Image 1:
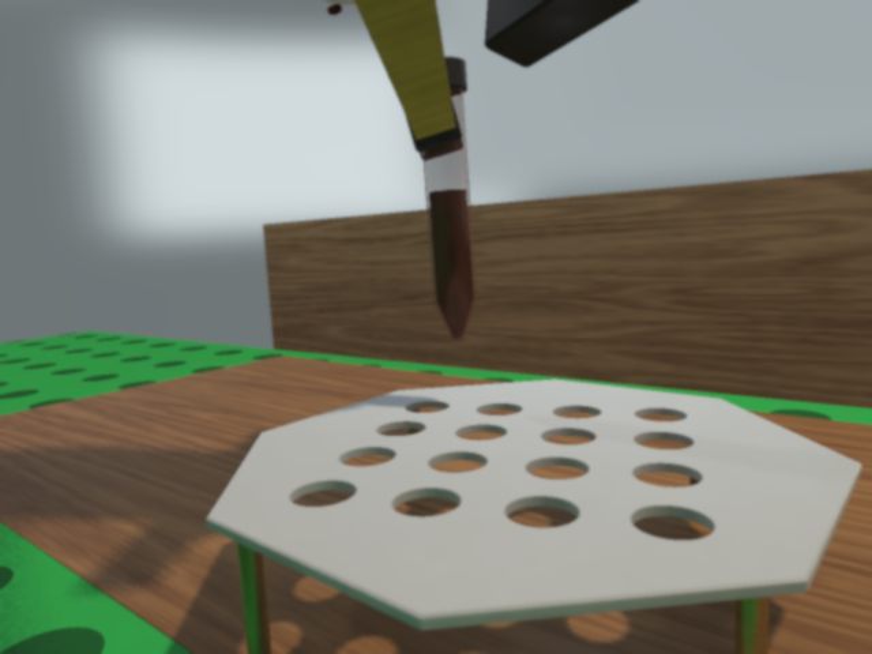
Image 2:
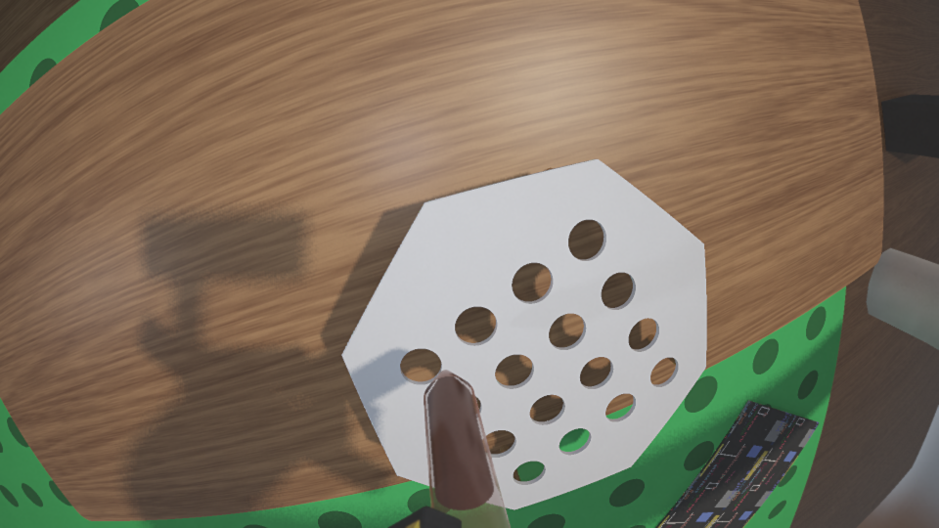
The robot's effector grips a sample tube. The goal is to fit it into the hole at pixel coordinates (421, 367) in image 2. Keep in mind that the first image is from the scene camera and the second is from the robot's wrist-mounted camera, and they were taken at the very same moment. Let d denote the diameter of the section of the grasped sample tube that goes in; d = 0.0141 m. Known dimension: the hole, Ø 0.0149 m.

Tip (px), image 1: [458, 340]
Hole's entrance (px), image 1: [427, 406]
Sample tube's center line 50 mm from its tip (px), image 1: [447, 185]
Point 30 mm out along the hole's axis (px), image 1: [422, 317]
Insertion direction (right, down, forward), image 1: [0.05, 0.99, 0.14]
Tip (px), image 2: [445, 374]
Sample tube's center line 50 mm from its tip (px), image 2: [465, 498]
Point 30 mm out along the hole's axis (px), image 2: [426, 416]
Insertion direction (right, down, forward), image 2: [-0.15, -0.26, 0.95]
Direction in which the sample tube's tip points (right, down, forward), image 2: [-0.13, -0.27, 0.95]
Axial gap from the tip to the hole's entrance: 0.022 m
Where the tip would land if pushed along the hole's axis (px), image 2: [439, 343]
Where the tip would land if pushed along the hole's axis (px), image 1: [461, 405]

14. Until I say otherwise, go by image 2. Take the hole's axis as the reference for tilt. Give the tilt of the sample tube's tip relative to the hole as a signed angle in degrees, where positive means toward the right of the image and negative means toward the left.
+2°

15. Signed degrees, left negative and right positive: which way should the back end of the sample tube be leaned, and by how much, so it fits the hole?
+2°

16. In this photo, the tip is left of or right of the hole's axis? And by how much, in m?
Right, 0.008 m

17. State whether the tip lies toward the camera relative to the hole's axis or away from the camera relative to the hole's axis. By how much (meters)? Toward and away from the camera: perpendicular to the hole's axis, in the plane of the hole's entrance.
Toward, 0.008 m

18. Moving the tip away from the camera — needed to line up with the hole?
Yes

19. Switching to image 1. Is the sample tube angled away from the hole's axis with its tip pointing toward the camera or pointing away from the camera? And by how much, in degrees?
Toward, 1 degree
